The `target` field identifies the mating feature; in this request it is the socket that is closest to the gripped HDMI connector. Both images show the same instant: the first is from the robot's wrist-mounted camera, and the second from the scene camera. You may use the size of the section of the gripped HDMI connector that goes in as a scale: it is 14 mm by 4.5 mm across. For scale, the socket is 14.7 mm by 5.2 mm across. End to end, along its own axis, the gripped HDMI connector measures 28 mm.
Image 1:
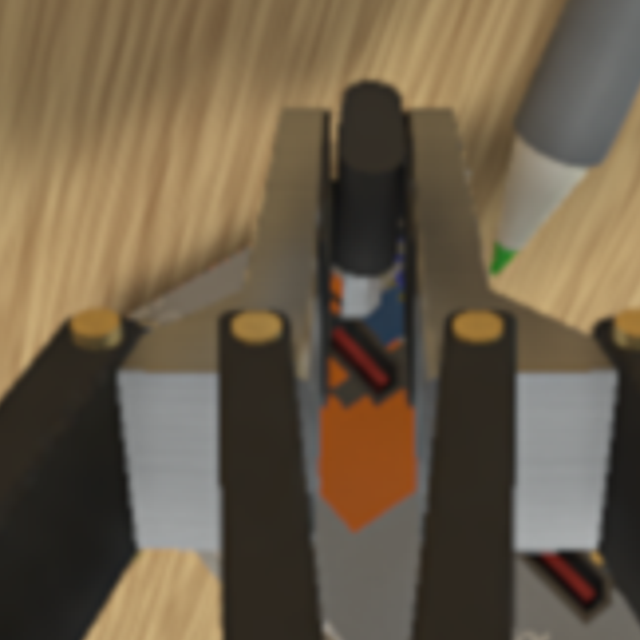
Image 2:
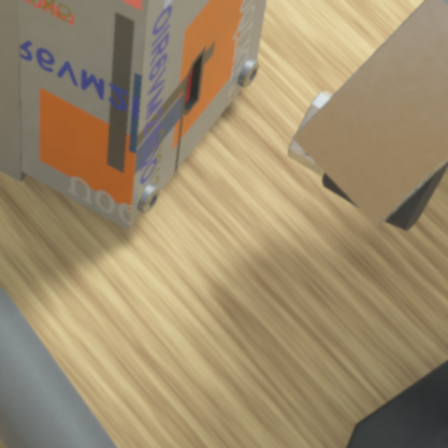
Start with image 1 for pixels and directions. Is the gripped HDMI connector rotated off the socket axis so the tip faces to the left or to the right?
Left
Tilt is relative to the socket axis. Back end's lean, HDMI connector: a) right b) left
a
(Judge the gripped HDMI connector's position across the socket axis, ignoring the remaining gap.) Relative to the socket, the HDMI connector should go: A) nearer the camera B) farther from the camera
B
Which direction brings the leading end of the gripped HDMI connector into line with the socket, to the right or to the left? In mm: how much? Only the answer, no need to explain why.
Left, 0.1 mm
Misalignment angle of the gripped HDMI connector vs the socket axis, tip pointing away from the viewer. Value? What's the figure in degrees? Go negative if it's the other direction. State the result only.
-2.5
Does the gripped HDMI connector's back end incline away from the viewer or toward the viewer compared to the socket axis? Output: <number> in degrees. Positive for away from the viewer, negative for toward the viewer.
2.5
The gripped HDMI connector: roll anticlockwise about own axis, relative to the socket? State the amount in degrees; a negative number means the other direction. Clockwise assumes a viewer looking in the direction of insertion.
-37.8
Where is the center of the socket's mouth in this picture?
[360, 353]
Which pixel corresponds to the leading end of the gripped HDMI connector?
[360, 274]
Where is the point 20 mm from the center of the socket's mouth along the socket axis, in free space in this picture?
[359, 269]
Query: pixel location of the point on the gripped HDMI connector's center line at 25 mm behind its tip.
[371, 139]
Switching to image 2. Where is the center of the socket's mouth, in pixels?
[192, 85]
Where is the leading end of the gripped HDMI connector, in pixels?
[303, 123]
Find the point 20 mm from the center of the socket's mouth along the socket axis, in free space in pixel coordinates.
[281, 130]
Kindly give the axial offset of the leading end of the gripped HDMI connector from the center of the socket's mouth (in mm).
23.5 mm
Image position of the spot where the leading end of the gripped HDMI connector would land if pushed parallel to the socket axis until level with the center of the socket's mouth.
[198, 70]
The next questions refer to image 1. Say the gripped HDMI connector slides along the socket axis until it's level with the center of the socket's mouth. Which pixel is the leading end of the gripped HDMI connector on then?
[361, 372]
